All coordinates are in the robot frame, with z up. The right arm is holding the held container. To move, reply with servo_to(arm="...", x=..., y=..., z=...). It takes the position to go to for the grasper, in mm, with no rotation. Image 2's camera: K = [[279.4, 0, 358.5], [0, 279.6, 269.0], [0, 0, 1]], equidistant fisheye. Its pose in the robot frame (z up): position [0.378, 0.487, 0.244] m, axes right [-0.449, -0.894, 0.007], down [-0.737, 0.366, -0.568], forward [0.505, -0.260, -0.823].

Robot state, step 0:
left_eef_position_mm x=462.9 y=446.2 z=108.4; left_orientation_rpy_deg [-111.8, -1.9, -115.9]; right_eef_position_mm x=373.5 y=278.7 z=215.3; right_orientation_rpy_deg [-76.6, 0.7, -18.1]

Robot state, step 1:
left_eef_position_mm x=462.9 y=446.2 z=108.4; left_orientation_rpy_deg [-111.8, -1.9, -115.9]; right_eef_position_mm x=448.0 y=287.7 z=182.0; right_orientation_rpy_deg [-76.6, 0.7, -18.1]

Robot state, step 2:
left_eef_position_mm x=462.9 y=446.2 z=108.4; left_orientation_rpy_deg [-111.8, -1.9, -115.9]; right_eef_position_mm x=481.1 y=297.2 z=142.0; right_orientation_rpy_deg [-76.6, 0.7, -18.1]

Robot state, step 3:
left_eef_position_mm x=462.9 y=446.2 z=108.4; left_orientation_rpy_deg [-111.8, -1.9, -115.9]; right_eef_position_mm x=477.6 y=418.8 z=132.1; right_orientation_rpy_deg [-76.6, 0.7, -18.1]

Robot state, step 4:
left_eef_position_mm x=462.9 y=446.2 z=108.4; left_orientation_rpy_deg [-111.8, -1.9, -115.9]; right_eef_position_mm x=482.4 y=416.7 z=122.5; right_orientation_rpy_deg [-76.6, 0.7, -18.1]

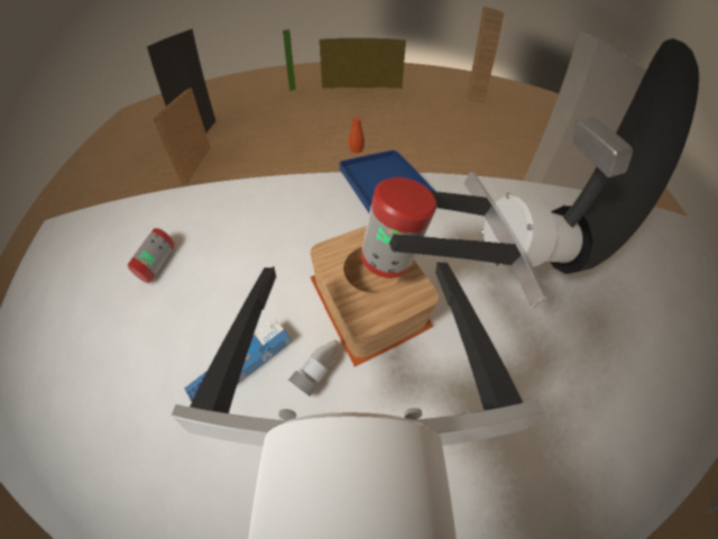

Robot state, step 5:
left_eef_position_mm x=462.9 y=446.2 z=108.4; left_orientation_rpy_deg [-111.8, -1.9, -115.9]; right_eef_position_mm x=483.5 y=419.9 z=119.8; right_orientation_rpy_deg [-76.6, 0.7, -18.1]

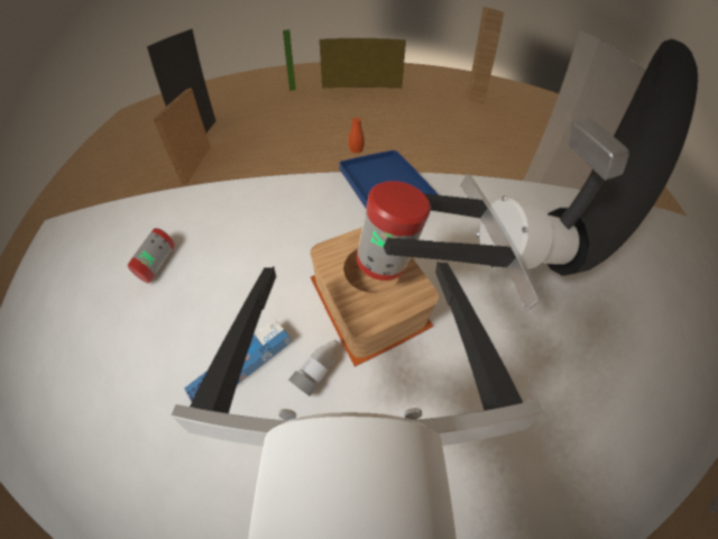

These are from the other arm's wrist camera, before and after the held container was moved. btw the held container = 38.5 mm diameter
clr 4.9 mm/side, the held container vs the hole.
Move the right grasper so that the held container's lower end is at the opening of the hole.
servo_to(arm="right", x=493.5, y=421.2, z=98.4)
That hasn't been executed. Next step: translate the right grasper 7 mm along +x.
servo_to(arm="right", x=490.5, y=419.9, z=119.8)
